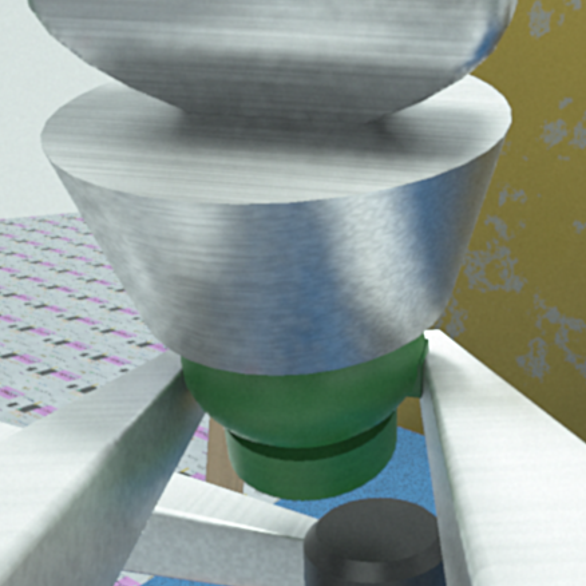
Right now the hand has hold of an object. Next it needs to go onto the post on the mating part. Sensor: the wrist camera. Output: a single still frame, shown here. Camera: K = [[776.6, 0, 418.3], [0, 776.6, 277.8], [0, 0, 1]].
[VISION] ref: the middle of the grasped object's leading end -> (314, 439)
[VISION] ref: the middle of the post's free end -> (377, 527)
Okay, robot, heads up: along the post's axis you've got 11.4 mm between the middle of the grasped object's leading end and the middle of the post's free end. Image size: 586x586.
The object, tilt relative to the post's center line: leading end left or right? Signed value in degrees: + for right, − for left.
2
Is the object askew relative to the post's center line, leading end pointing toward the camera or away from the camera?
Away
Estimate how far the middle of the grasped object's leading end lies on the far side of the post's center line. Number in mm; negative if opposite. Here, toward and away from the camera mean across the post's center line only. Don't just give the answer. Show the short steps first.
Leading end at (314, 439), post at (377, 527)
Gap along the axis ≈ 11.4 mm
Pushed straight on, it lands at (315, 502)
Its miss has a component of 27.7 px away from the camera
Scale that way ≈ 3.11 px/mm
Offset = 27.7 / 3.11 = 8.9 mm
=> 8.9
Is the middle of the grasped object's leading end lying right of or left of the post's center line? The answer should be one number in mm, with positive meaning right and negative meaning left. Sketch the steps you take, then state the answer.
Leading end at (314, 439), post at (377, 527)
Gap along the axis ≈ 11.4 mm
Pushed straight on, it lands at (315, 502)
Its miss has a component of 61.3 px left
Scale that way ≈ 6.15 px/mm
Offset = 61.3 / 6.15 = 10.0 mm
=> -10.0
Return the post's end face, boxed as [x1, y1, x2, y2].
[315, 497, 439, 562]
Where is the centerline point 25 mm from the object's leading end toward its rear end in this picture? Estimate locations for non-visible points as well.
(302, 312)
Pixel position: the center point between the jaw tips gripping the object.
(317, 360)
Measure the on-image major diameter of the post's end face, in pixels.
123
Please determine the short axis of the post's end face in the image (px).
65
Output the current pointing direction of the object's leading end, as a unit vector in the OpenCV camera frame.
[0.00, 0.86, 0.51]
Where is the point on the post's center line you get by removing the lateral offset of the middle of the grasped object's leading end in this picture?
(376, 460)
